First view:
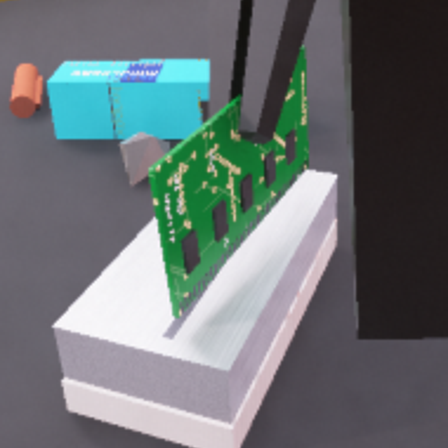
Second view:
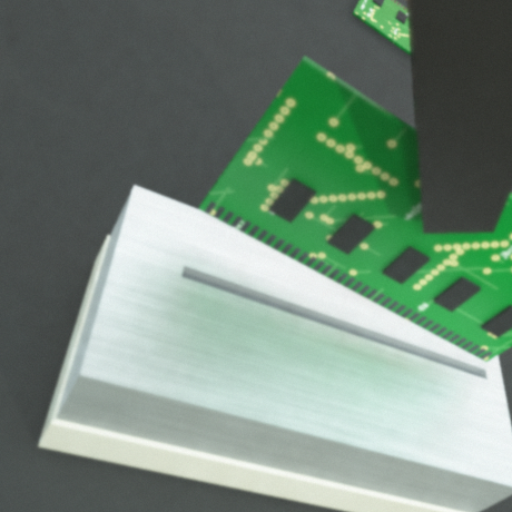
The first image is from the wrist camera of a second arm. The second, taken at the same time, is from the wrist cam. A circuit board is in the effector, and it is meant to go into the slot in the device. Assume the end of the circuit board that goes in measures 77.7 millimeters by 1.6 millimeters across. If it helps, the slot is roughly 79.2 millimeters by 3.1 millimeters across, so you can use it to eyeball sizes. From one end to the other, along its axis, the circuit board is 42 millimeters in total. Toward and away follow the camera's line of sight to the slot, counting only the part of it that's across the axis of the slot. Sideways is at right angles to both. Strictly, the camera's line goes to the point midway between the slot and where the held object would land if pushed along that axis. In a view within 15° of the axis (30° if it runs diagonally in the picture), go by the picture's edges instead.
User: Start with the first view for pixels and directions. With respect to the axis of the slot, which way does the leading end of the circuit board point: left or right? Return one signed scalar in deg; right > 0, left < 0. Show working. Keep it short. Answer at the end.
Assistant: Leading end at x=251, y=231
30 mm back along its center line: x=243, y=138
If it were straight, that would be at x=248, y=136
The difference has a component of 5.3 px left
At about 3.81 px/mm, that's 5.3 / 3.81 = 1.4 mm
Its rear end leans asin(1.4 / 30) = 3° that way, so its leading end points right
=> 3
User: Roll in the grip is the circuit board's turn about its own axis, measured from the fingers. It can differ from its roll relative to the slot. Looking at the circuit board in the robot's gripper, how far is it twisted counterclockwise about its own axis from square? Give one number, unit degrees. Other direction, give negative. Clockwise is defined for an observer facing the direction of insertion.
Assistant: -7
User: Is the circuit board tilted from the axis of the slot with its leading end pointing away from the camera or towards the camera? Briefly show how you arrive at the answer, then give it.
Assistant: Leading end at x=251, y=231
30 mm back along its center line: x=243, y=138
If it were straight, that would be at x=248, y=136
The difference has a component of 1.7 px towards the camera
At about 1.64 px/mm, that's 1.7 / 1.64 = 1.0 mm
Its rear end leans asin(1.0 / 30) = 2° that way, so its leading end points away from the camera
=> Away
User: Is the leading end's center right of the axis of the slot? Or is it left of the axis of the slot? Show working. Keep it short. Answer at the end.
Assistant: Leading end at x=251, y=231, slot at x=229, y=248
Gap along the axis ≈ 5.9 mm
Pushed straight in, it lands at x=251, y=248
Its miss has a component of 21.6 px right
Scale that way ≈ 3.47 px/mm
Offset = 21.6 / 3.47 = 6.2 mm
=> Right
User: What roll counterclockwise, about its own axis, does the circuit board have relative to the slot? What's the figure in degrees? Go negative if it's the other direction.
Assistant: -7
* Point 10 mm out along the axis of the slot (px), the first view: x=228, y=219
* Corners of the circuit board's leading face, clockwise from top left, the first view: x=302, y=169, x=306, y=170, x=182, y=314, x=176, y=313
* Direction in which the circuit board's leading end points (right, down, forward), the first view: [0.05, 0.86, 0.51]
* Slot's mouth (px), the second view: x=351, y=328
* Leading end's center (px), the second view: x=355, y=290
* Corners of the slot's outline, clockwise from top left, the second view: x=185, y=265, x=484, y=368, x=486, y=379, x=183, y=277
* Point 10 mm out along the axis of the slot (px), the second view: x=374, y=304
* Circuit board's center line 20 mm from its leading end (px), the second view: x=410, y=241
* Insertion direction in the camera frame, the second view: [-0.52, 0.56, 0.64]
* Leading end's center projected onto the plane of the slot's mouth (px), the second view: x=342, y=305
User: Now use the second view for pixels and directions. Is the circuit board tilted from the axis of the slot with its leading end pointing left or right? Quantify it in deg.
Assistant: Left, 3°
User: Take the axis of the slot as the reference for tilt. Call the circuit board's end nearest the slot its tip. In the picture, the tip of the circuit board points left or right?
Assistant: left
